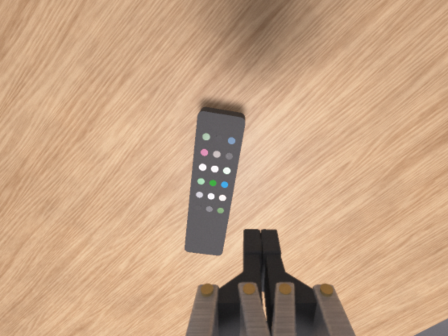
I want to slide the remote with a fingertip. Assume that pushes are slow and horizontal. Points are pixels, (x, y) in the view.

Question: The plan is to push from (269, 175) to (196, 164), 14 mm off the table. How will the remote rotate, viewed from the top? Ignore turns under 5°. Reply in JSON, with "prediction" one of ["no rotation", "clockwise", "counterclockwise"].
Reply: {"prediction": "counterclockwise"}
